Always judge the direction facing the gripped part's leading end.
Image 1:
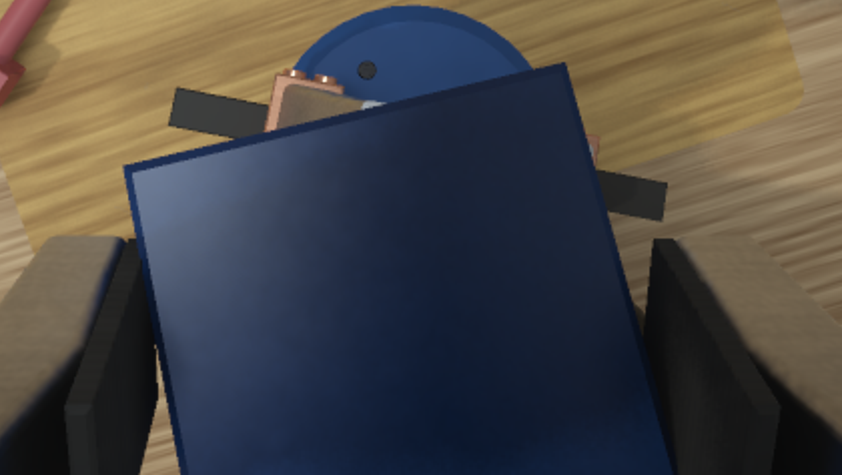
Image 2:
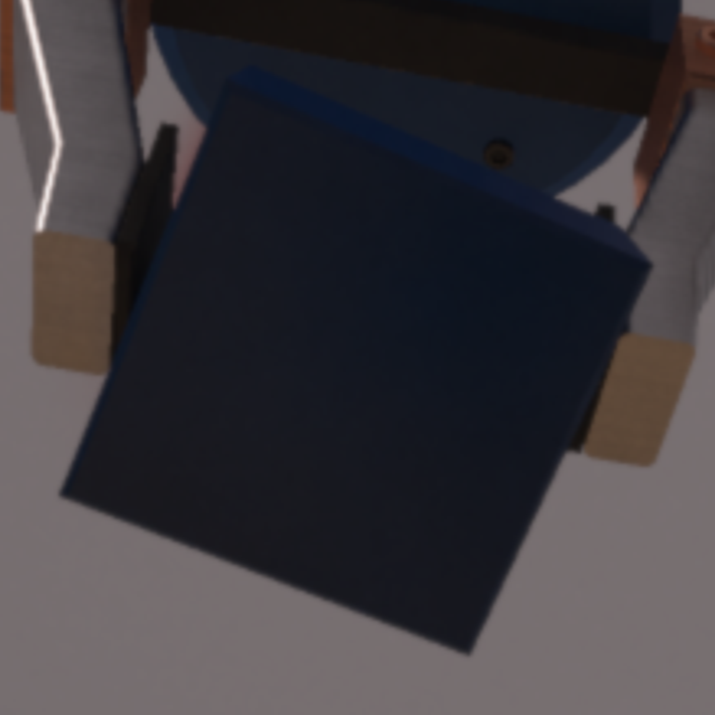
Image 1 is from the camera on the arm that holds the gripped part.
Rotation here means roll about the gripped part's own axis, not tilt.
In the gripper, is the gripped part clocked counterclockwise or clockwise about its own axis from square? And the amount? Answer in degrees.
clockwise, 13 degrees
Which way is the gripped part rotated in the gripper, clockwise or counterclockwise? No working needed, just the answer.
clockwise
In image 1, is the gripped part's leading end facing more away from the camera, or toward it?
away
